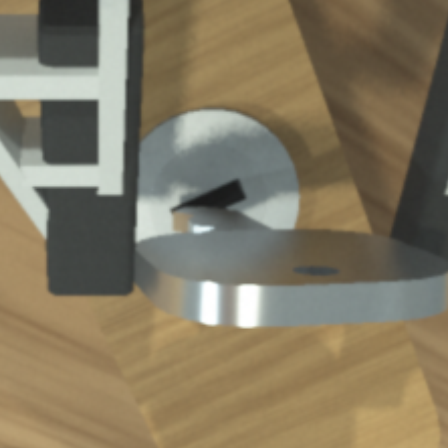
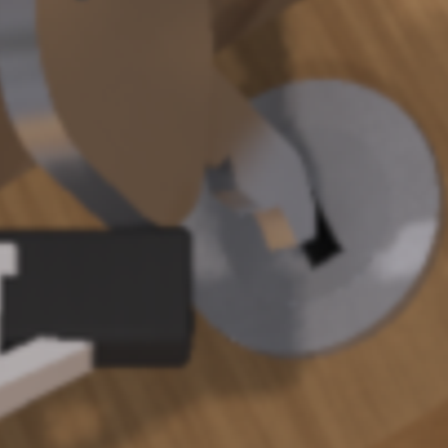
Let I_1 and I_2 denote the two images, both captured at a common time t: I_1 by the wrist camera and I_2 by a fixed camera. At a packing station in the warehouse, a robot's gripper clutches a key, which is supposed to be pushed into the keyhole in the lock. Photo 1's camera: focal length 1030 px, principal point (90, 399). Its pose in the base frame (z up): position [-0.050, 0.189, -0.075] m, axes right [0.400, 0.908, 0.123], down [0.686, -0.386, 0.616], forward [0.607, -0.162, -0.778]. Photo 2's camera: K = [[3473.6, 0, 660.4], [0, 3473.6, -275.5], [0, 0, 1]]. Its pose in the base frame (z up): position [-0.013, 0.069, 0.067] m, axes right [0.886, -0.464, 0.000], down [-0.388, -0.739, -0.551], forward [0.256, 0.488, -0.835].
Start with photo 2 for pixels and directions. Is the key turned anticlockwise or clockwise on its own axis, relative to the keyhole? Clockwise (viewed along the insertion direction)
clockwise

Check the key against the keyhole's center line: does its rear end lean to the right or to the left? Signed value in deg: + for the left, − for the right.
5

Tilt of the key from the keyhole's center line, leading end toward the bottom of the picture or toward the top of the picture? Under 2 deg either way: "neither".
down

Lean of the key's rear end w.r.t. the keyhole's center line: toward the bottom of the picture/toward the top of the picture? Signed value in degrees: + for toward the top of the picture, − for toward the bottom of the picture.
9

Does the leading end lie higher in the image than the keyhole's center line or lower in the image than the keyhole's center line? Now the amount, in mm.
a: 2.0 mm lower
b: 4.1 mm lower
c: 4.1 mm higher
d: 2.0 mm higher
a

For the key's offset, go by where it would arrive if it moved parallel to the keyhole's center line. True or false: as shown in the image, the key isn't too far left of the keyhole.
True

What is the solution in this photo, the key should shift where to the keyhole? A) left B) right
A

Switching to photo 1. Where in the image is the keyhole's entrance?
(208, 203)

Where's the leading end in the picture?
(194, 216)

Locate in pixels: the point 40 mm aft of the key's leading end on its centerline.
(309, 286)

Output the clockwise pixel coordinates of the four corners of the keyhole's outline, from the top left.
(169, 208), (238, 177), (247, 198), (178, 229)

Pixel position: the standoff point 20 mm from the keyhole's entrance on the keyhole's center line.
(227, 243)

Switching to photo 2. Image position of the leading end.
(301, 224)

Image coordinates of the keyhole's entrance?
(304, 213)

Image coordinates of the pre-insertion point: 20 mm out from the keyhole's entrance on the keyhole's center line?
(211, 137)

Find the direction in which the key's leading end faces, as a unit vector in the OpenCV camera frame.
[0.34, 0.53, 0.78]

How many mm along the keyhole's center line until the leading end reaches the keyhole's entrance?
3.2 mm

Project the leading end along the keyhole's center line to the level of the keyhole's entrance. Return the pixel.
(315, 236)

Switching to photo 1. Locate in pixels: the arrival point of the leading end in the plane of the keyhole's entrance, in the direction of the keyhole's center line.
(191, 211)
